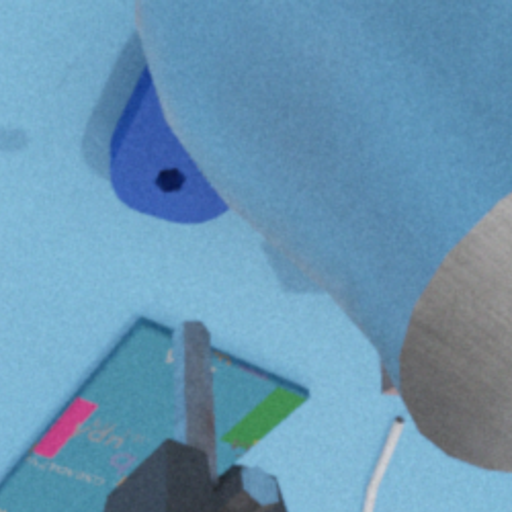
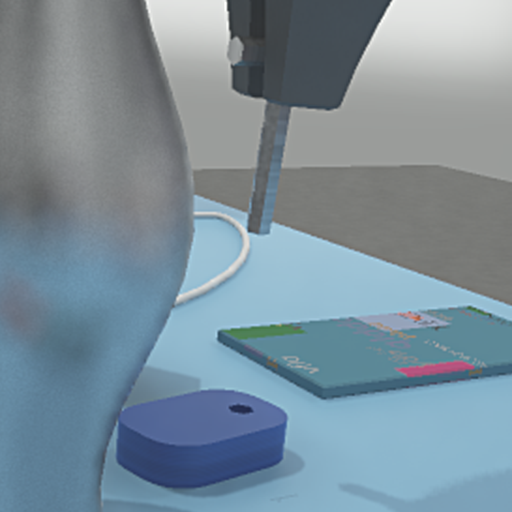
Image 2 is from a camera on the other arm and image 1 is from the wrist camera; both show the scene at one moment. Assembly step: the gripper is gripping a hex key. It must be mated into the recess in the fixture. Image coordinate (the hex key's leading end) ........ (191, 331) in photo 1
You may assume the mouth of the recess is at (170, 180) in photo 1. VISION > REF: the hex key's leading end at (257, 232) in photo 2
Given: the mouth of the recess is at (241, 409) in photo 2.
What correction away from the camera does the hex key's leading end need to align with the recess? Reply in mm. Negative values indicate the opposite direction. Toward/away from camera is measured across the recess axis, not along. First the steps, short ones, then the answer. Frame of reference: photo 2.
Photo 2: tip at (257, 232), recess at (241, 409)
Photo 1: tip at (191, 331), recess at (170, 180)
Let g be the gap along the axis, d the offset away from photo 2's camera, and s the offset to the right in photo 2
s ≈ -0.5 mm
In photo 2 it looks 39.1 mm out along the axis: 0.94 g + 0.35 d = 39.1
In photo 1 it looks 23.6 mm out along the axis: 0.58 g + 0.79 d + 0.2 s = 23.6
Solving: g = 41.9 mm, d = -0.7 mm
=> 0.7
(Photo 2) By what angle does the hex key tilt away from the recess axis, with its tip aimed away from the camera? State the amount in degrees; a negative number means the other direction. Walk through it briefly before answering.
If it were straight, the hex key would be seen about 79° from end-on
It's seen about 76° from end-on
Its rear end leans 79 - 76 = 3° nearer to the camera, so its tip points further from the camera
=> 3
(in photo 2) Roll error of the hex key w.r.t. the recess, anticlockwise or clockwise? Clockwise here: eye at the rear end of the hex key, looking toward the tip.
Clockwise
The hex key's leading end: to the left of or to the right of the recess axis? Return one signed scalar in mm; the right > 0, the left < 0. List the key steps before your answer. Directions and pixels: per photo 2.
Tip at (257, 232), recess at (241, 409)
Gap along the axis ≈ 41.9 mm
Pushed straight in, it lands at (238, 409)
Its miss has a component of 2.1 px to the left
Scale that way ≈ 4.32 px/mm
Offset = 2.1 / 4.32 = 0.5 mm
=> -0.5
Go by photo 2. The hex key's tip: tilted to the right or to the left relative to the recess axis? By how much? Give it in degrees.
Left, 3°
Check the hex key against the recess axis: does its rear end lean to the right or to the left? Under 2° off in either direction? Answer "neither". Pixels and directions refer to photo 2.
Right
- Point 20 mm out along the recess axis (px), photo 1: (178, 245)
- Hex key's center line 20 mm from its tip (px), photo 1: (194, 429)
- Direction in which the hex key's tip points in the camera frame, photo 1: [-0.05, -0.79, 0.61]
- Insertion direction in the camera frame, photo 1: [-0.12, -0.81, 0.58]
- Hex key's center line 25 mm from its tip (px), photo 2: (276, 117)
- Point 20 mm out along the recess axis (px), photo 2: (249, 327)
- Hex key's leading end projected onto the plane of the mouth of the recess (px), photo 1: (171, 177)
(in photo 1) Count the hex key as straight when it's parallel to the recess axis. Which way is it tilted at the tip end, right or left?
right
